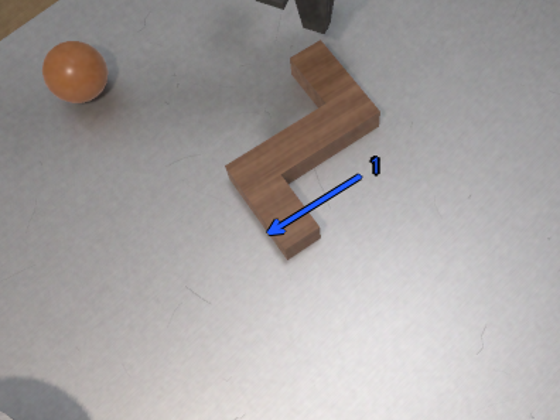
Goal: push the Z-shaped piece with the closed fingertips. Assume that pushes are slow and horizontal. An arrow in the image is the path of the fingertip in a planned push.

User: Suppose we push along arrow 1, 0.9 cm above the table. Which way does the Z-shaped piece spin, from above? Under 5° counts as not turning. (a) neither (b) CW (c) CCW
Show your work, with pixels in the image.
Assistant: The push goes from [359, 176] to [270, 232].
In the image, it goes mostly left.
The center of mass is at [304, 145].
The push's line passes below the center of mass.
Pushing left, below the center of mass, turns it clockwise.
Answer: b
